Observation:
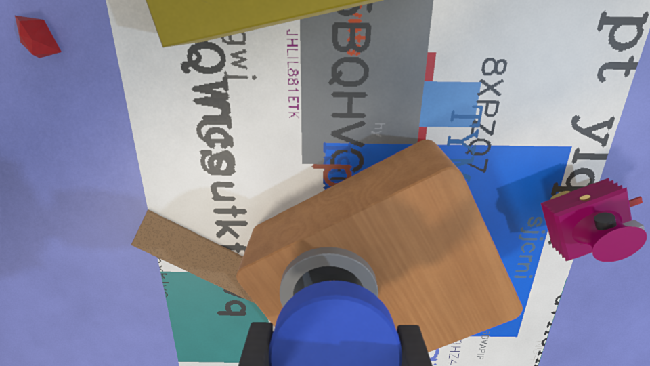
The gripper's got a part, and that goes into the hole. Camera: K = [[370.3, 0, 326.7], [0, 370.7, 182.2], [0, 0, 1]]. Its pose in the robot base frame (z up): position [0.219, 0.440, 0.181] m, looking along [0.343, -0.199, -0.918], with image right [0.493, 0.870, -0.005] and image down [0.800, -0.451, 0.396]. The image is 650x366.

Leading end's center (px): (333, 306)
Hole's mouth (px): (328, 295)
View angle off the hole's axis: 40°
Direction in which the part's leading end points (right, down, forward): [0.01, -0.14, 0.99]
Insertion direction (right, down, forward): [0.00, -0.40, 0.92]
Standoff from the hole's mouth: 7.7 mm
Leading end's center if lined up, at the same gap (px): (328, 307)
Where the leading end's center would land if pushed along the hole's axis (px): (333, 295)
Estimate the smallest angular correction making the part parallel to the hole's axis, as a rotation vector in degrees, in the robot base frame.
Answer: [7, 13, 0]
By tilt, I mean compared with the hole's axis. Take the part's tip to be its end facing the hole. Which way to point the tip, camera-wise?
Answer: Toward the camera.
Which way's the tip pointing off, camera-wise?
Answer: Away from the camera.
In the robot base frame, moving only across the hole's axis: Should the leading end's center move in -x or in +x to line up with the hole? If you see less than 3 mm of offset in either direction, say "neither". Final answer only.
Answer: neither
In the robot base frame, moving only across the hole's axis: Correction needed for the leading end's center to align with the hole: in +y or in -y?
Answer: -y
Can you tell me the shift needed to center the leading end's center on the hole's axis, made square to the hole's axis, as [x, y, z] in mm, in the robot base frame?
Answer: [-0.8, -2.1, 0.0]
